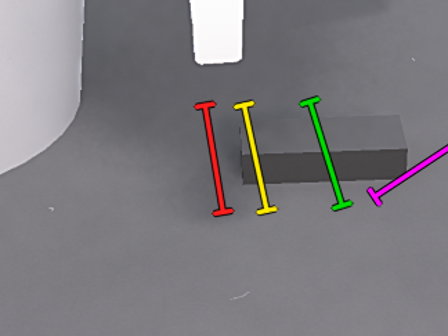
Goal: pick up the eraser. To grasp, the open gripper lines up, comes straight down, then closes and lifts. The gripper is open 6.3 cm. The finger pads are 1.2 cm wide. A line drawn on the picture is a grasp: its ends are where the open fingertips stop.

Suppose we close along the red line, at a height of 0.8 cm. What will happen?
The fingers miss it, and close on air.
